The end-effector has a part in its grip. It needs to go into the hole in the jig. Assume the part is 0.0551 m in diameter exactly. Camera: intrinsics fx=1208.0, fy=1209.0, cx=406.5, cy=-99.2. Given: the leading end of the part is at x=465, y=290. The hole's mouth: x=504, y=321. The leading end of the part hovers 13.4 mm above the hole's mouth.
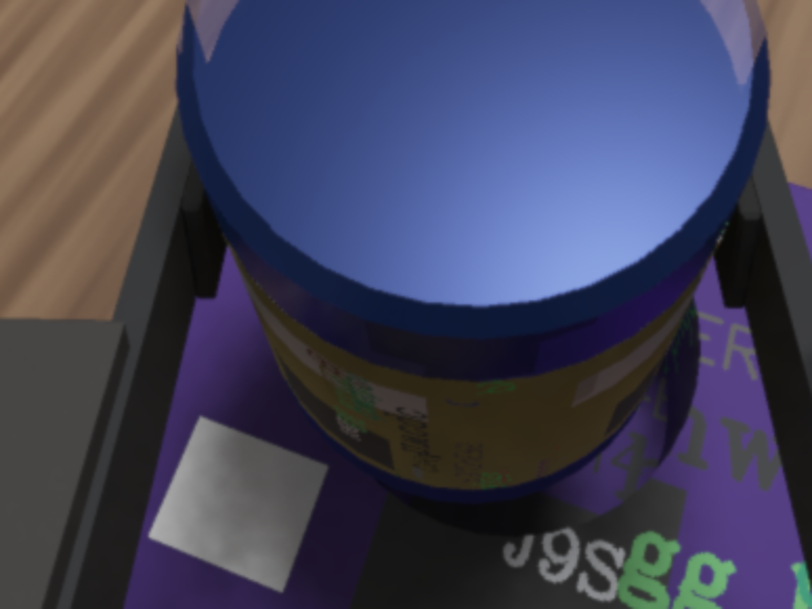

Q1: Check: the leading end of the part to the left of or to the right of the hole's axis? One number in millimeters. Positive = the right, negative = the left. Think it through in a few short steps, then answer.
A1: Leading end at x=465, y=290, hole at x=504, y=321
Gap along the axis ≈ 13.4 mm
Pushed straight in, it lands at x=465, y=320
Its miss has a component of 38.8 px to the left
Scale that way ≈ 6.71 px/mm
Offset = 38.8 / 6.71 = 5.8 mm
Answer: -5.8

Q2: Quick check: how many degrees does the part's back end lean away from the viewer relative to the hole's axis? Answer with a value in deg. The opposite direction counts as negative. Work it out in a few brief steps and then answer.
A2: Leading end at x=465, y=290
50 mm back along its center line: x=468, y=135
If it were straight, that would be at x=465, y=136
The difference has a component of 0.8 px away from the viewer
At about 8.59 px/mm, that's 0.8 / 8.59 = 0.1 mm
Its back end leans asin(0.1 / 50) = 0° that way
Answer: 0

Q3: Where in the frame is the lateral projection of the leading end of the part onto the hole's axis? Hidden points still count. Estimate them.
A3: x=506, y=291
